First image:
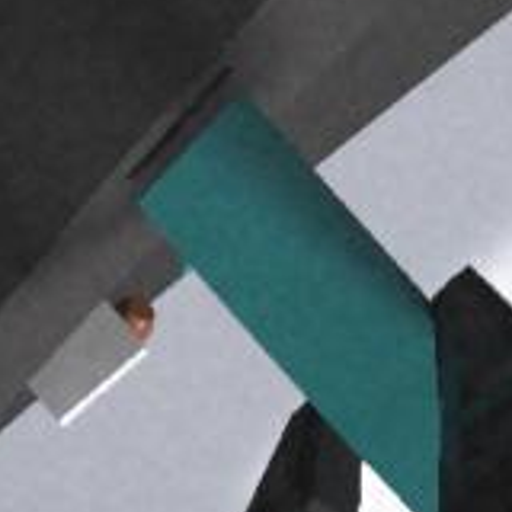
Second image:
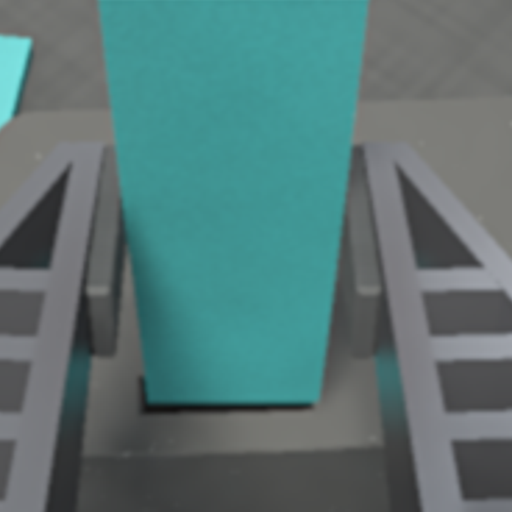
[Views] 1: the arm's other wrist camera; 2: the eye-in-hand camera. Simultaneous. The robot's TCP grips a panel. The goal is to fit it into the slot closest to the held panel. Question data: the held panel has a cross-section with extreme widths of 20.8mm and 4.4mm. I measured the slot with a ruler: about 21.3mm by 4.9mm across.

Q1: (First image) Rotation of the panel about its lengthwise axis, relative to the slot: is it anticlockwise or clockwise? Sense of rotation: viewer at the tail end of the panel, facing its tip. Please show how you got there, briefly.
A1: Across its tip, its midline runs from [143, 199] to [241, 95]
Matched to the slot, that would run from [145, 198] to [239, 95]
So it's rolled about 2° clockwise
Answer: Clockwise
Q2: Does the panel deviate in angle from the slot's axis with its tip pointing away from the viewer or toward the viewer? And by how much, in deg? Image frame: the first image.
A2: 0 deg
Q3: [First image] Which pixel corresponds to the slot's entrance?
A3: [180, 123]
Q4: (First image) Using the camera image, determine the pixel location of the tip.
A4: [190, 148]
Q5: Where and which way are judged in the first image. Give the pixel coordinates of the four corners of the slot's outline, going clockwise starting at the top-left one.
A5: [222, 70], [239, 67], [143, 172], [125, 178]
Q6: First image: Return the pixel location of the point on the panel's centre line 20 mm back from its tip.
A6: [289, 261]
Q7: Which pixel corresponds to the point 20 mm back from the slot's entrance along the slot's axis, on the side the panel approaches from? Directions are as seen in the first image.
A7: [278, 235]
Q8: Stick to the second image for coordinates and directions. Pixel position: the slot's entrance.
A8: [225, 393]
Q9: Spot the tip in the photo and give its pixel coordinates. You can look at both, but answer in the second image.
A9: [233, 387]
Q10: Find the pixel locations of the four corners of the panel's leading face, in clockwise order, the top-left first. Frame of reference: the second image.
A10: [149, 370], [317, 370], [318, 402], [148, 402]
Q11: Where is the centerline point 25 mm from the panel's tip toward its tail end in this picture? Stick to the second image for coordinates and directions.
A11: [233, 288]
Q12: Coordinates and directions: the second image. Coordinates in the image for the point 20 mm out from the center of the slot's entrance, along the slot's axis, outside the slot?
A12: [224, 319]
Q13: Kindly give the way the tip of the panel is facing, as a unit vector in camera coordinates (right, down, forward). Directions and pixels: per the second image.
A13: [0.00, 0.64, 0.77]
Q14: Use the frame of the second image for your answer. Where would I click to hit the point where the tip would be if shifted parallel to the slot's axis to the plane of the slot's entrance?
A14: [233, 399]
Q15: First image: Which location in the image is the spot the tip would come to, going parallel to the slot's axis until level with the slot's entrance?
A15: [173, 129]
